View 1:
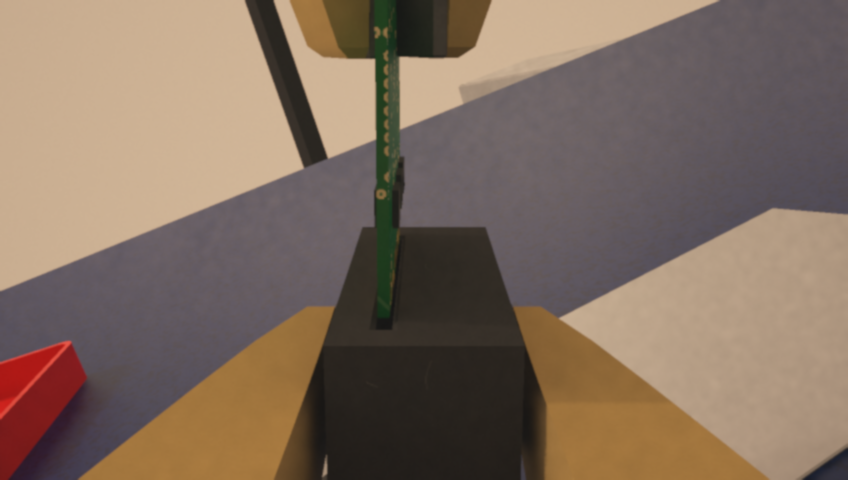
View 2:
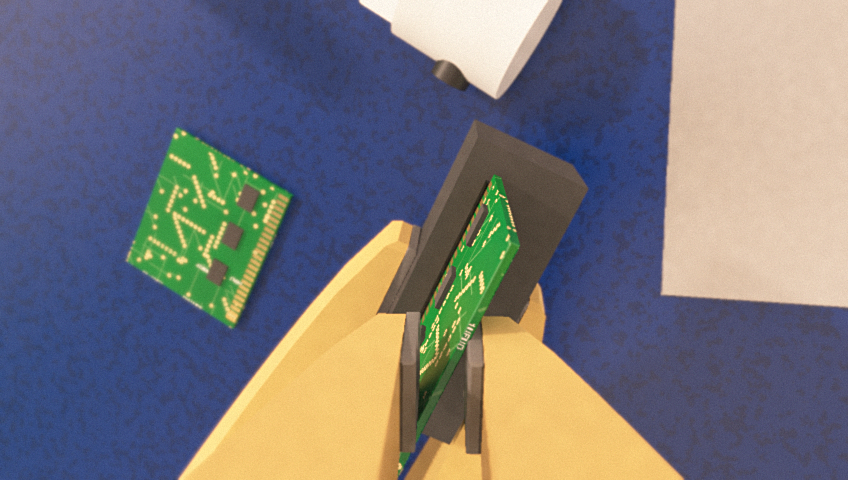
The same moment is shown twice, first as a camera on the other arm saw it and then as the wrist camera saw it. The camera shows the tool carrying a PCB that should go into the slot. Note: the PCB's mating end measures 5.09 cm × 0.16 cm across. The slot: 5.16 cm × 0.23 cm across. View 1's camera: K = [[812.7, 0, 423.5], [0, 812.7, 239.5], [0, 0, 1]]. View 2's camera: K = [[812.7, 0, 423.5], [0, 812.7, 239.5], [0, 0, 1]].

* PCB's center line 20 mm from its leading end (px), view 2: [443, 319]

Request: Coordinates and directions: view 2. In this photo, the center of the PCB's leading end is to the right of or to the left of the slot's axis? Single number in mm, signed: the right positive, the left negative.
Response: 1.0

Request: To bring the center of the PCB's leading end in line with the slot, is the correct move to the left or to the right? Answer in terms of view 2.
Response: left
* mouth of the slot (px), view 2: [438, 293]
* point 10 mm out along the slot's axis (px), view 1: [390, 213]
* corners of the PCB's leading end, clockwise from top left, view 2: [492, 176], [499, 179], [399, 379], [392, 376]
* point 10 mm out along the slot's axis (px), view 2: [438, 311]
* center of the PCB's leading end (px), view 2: [444, 282]
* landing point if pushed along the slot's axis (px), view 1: [391, 268]
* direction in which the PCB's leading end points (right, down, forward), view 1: [0.00, 0.97, 0.24]
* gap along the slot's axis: 0.2 mm

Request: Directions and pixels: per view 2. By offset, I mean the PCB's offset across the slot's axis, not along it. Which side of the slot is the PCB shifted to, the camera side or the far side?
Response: The camera side, 2.6 mm.

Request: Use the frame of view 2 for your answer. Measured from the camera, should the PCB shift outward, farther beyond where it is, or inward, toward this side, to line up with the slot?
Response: Outward

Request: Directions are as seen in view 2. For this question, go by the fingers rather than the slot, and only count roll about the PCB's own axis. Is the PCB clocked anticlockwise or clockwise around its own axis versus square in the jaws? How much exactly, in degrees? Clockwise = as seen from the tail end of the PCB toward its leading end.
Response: 24° clockwise
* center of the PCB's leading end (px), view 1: [391, 267]
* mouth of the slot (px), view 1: [391, 273]
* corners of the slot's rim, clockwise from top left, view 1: [390, 236], [402, 236], [391, 327], [374, 327]
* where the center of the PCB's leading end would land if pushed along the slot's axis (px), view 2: [444, 281]

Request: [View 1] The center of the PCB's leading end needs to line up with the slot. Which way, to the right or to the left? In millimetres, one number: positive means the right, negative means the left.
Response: 0.0

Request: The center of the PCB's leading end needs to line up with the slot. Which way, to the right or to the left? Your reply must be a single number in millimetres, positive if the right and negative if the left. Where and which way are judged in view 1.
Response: 0.0
